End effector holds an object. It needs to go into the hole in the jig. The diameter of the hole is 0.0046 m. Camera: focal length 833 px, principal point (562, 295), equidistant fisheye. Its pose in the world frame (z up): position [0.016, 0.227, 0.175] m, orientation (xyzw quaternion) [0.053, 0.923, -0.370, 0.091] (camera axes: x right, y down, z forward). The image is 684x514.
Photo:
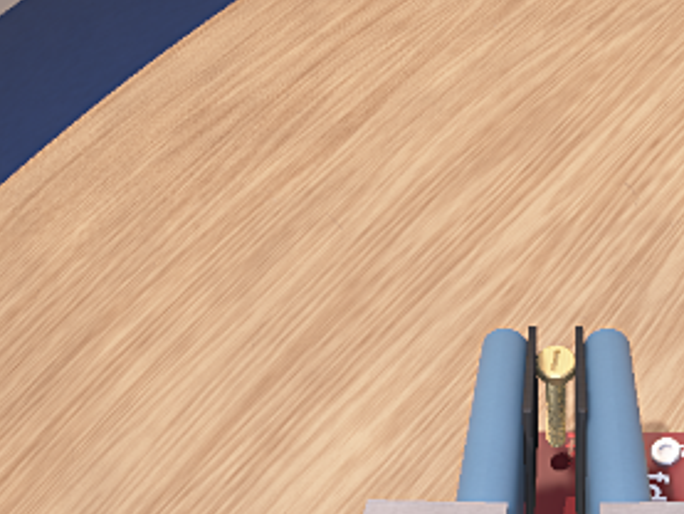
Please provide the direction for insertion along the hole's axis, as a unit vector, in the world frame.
[0.00, 0.00, -1.00]

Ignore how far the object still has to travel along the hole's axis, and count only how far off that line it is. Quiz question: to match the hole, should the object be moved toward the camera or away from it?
Toward it

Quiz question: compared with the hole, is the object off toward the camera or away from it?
Away from it

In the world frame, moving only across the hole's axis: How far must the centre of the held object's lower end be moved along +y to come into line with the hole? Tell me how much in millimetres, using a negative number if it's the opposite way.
+3.4

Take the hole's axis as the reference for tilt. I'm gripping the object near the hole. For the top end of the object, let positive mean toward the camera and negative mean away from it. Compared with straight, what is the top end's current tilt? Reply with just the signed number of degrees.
5

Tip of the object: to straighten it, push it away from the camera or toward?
Toward

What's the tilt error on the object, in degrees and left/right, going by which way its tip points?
11° left

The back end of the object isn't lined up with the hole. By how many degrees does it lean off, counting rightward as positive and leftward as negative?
+11°

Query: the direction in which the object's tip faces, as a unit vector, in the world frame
[0.21, -0.03, -0.98]

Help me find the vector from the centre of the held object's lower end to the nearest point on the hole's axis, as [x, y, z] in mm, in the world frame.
[0.0, 3.4, 0.0]

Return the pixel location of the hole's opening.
(560, 461)

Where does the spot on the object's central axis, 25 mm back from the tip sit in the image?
(555, 368)

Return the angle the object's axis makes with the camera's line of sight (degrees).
32 degrees

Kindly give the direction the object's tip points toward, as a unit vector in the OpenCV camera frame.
[0.00, 0.67, 0.74]

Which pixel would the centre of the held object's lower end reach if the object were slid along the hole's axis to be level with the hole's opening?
(560, 448)

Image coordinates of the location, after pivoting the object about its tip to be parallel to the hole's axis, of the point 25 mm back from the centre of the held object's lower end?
(528, 367)
